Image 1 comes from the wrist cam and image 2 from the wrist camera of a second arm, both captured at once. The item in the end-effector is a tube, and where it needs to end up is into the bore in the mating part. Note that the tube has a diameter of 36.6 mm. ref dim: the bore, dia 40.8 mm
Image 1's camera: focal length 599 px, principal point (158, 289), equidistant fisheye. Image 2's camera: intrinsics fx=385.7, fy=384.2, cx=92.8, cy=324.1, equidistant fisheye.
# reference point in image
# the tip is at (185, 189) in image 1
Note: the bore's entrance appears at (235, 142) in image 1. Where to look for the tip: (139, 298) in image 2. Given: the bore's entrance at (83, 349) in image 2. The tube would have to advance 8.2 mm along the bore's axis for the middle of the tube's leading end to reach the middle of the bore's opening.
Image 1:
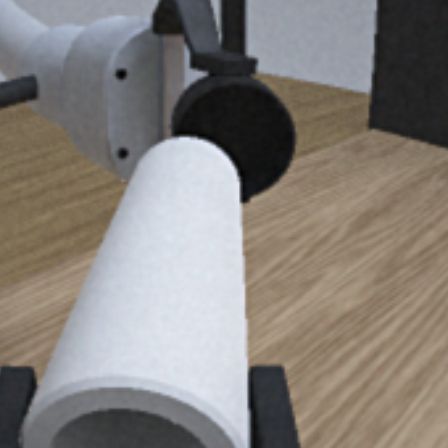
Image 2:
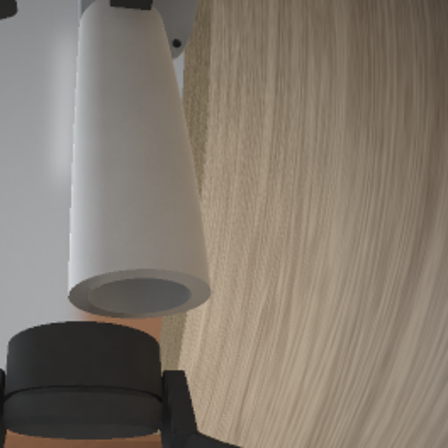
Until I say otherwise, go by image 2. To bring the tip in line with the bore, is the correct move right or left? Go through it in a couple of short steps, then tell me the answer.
Tip at (139, 298), bore at (83, 349)
Gap along the axis ≈ 8.2 mm
Pushed straight in, it lands at (141, 327)
Its miss has a component of 57.6 px right
Scale that way ≈ 3.75 px/mm
Offset = 57.6 / 3.75 = 15.4 mm
So: left

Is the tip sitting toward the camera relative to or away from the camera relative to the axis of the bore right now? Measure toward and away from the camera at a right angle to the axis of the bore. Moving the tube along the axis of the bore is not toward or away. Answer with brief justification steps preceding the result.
Image 2: tip at (139, 298), bore at (83, 349)
Image 1: tip at (185, 189), bore at (235, 142)
Let g be the gap along the axis, d the offset away from image 2's camera, and s the offset to the right in image 2
s ≈ 15.4 mm
In image 2 it looks 13.4 mm out along the axis: 0.95 g - 0.32 d + 0.02 s = 13.4
In image 1 it looks -21.9 mm across the axis (right is positive): 0.87 d - 0.5 s = -21.9
Solving: g = 8.3 mm, d = -16.3 mm
So: toward

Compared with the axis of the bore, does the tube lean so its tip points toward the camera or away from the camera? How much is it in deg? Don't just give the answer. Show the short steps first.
Tip at (139, 298)
50 mm back along its center line: (131, 149)
If it were straight, that would be at (130, 161)
The difference has a component of 12.5 px toward the camera
At about 2.24 px/mm, that's 12.5 / 2.24 = 5.6 mm
Its tail end leans asin(5.6 / 50) = 6° that way, so its tip points away from the camera
So: away, 6°
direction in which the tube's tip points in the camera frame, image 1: [0.11, -0.49, 0.87]
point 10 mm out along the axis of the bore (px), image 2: (84, 317)
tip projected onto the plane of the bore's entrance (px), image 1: (184, 181)

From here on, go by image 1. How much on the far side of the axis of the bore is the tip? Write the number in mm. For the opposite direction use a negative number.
+8.8
